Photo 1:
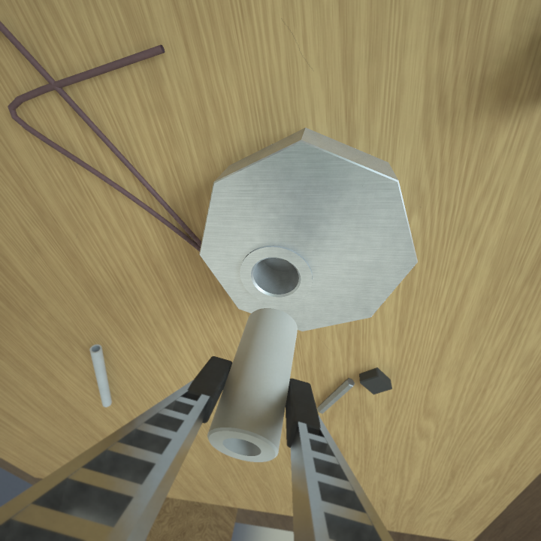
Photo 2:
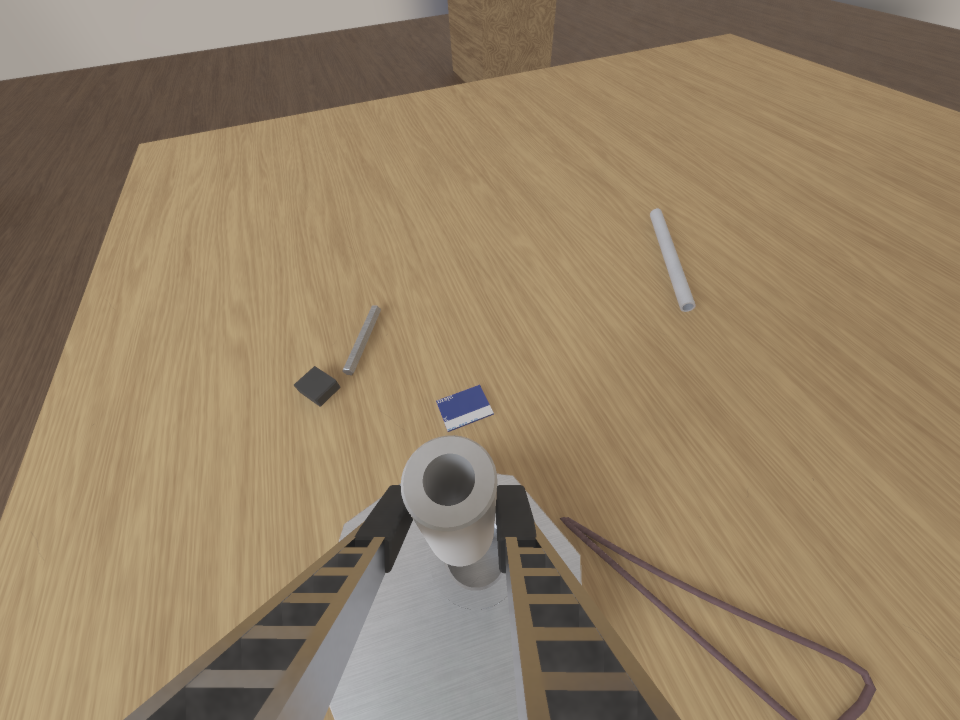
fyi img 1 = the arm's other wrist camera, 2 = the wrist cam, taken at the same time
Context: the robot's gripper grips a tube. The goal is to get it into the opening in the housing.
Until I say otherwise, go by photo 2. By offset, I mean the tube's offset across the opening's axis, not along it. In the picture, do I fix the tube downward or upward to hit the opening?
Fix it downward in the picture.
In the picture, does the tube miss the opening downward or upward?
It misses upward in the picture.
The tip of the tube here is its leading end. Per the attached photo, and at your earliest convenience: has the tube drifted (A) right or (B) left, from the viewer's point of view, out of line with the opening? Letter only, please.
B
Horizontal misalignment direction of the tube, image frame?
left
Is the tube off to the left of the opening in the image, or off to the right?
It's off to the left.
